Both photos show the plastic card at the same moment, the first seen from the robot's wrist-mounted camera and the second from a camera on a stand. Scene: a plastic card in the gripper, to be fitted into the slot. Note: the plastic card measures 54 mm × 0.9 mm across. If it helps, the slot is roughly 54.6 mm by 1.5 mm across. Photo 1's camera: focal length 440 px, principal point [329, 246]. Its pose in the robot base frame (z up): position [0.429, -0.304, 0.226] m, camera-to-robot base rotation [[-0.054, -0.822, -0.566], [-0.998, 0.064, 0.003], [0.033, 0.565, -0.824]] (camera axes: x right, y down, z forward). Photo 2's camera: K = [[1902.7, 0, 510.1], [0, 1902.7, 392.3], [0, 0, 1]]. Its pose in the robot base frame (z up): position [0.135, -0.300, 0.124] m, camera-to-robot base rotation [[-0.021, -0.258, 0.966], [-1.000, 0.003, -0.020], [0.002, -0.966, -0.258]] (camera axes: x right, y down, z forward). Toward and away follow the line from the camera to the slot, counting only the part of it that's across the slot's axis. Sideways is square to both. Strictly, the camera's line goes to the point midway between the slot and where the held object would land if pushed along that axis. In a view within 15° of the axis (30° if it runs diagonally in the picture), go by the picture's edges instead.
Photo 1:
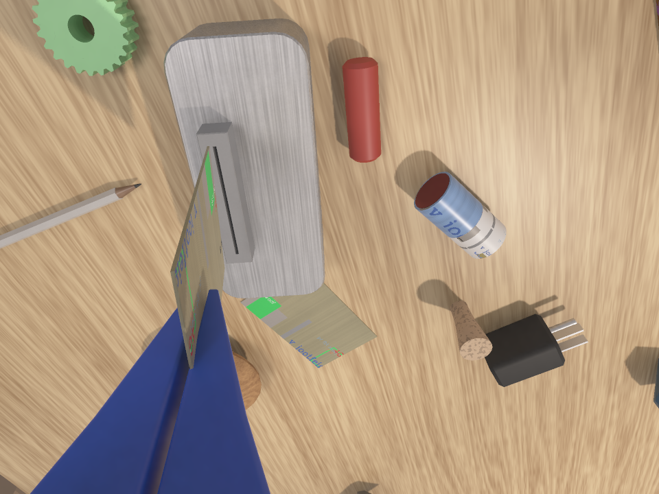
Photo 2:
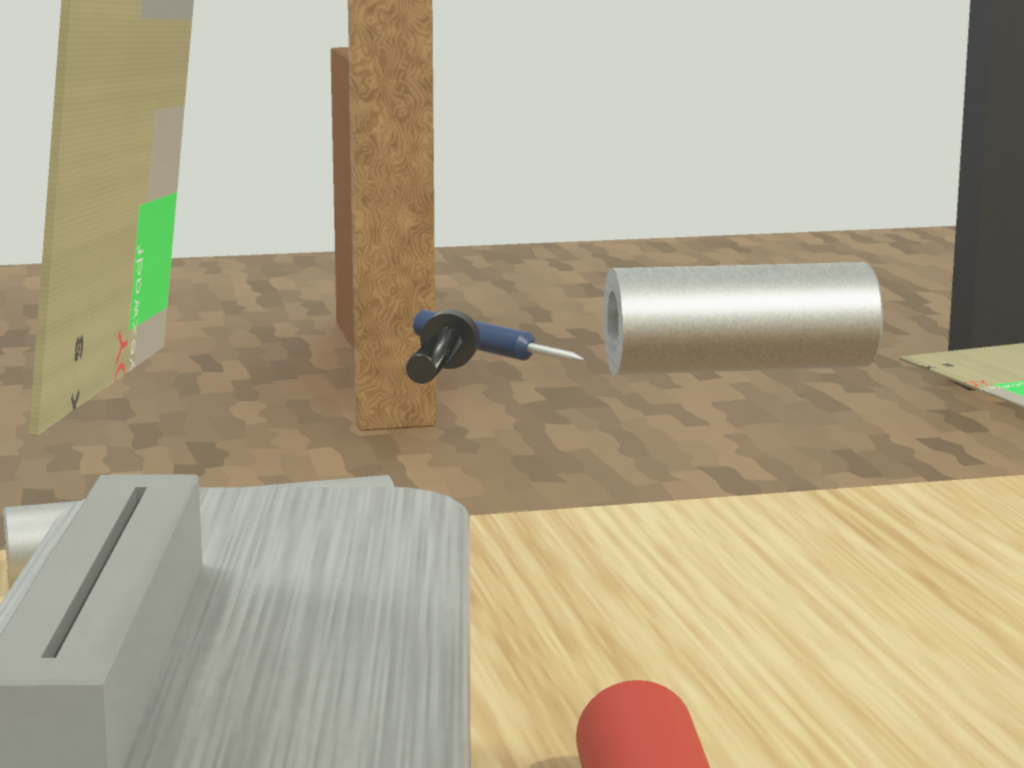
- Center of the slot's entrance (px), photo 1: [226, 204]
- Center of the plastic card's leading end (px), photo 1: [216, 211]
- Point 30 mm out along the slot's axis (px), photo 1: [214, 241]
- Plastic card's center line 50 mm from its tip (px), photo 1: [205, 281]
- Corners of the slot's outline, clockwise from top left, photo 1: [213, 148], [216, 148], [238, 252], [235, 252]
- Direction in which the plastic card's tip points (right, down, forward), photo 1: [-0.15, -0.50, 0.85]
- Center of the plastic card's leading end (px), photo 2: [104, 386]
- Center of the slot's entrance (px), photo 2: [100, 561]
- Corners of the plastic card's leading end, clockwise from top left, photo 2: [33, 432], [154, 349], [161, 350], [41, 433]
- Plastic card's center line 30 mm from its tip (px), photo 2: [126, 119]
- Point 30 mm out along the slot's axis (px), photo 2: [85, 298]
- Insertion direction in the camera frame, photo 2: [0.00, 0.97, 0.26]
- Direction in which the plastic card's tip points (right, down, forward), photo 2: [-0.12, 0.97, 0.19]
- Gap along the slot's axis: 0.0184 m
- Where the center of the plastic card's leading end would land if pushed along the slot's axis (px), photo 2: [113, 541]
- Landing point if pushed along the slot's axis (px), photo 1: [224, 190]

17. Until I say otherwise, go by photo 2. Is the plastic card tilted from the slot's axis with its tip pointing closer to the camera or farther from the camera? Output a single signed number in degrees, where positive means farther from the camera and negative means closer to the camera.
-2.4

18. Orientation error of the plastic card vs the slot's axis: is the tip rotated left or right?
Left

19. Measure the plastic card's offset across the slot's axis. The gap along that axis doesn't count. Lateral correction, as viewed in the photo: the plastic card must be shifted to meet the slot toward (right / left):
Left

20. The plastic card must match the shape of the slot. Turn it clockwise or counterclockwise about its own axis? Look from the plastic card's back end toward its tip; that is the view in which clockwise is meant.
Counterclockwise

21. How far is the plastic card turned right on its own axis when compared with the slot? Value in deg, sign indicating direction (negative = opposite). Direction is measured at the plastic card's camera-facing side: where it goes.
-4.3

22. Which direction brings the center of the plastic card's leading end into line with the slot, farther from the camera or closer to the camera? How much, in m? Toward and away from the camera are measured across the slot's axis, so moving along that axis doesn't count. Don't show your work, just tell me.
Closer, 0.0068 m

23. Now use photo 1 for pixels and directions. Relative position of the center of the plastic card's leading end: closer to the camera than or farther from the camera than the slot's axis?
Closer
